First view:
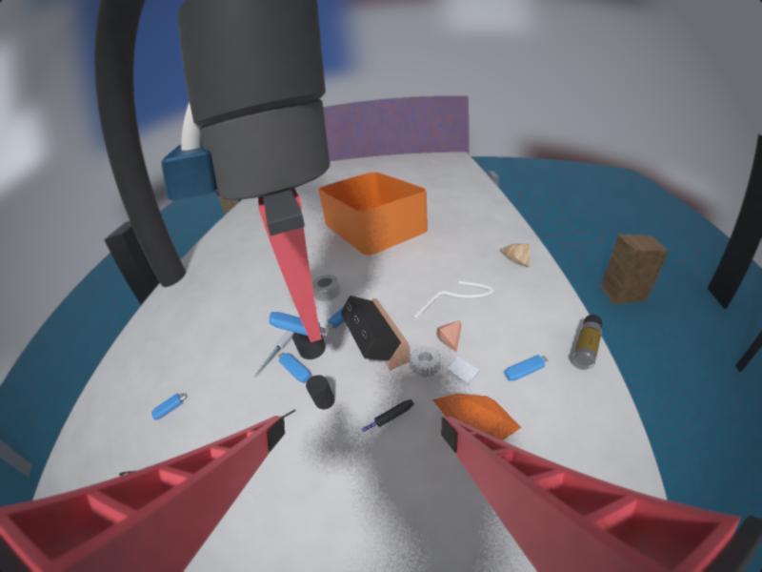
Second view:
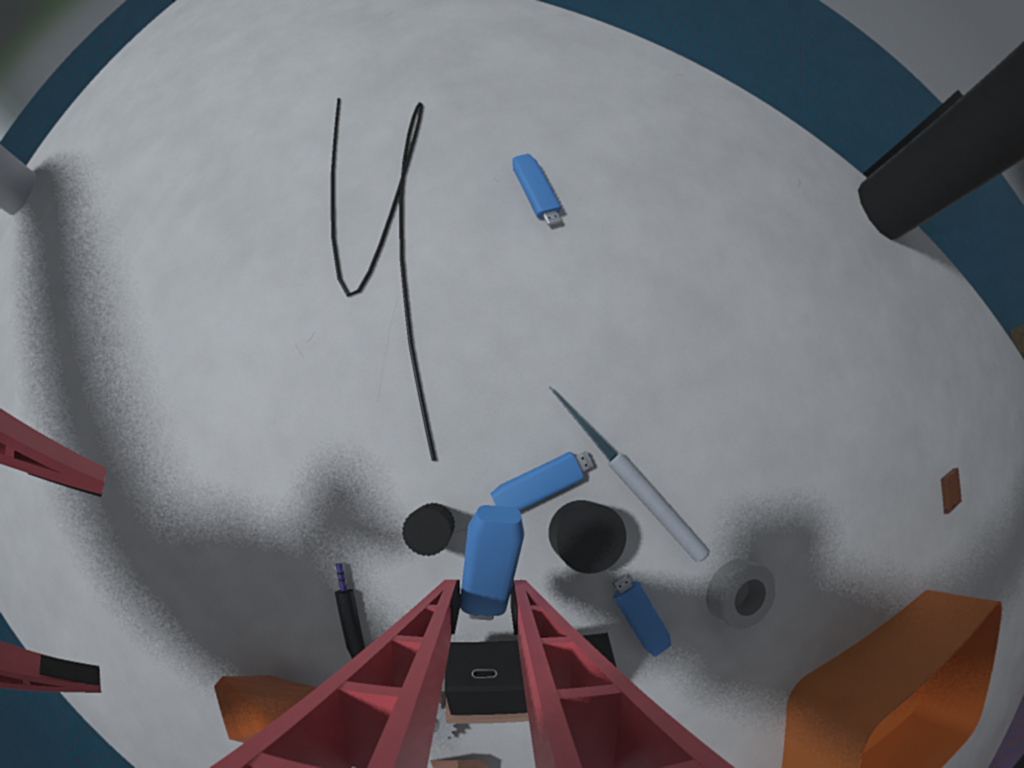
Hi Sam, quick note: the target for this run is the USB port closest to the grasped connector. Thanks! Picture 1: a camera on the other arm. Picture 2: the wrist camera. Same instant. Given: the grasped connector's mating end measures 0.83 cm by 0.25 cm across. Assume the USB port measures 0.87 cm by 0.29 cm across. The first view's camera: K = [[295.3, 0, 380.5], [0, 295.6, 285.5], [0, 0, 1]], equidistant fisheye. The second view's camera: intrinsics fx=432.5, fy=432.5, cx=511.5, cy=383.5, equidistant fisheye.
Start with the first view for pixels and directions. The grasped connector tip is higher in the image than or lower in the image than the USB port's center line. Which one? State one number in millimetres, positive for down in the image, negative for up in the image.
3.5
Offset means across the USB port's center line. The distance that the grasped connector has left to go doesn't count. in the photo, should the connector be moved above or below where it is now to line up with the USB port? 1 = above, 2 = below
1
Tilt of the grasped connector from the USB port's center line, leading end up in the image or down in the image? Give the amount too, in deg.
4 deg down
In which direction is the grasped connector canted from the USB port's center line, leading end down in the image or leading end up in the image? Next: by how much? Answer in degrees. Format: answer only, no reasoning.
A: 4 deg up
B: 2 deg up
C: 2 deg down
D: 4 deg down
D
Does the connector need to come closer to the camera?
Yes.
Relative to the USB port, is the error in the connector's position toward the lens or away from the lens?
Away from the lens
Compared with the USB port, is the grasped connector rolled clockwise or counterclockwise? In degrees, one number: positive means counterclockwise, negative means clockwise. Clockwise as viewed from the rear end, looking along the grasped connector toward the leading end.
-2
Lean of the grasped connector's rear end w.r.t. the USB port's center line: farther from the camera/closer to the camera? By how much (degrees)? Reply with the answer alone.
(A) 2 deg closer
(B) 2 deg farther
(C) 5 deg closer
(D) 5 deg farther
D
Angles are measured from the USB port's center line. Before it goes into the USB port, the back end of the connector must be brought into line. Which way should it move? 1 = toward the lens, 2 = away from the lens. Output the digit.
1
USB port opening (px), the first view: (364, 333)
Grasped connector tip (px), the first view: (326, 331)
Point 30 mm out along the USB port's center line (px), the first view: (335, 329)
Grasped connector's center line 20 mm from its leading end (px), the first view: (304, 326)
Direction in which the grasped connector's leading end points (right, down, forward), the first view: [0.82, 0.28, 0.49]
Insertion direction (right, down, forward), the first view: [0.78, 0.22, 0.58]
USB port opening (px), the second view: (484, 673)
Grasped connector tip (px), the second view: (481, 617)
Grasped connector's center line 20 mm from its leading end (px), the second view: (487, 582)
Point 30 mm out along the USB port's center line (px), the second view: (482, 637)
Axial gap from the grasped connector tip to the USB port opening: 36.5 mm
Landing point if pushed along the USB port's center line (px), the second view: (483, 664)
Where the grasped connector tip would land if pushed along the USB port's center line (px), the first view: (362, 337)
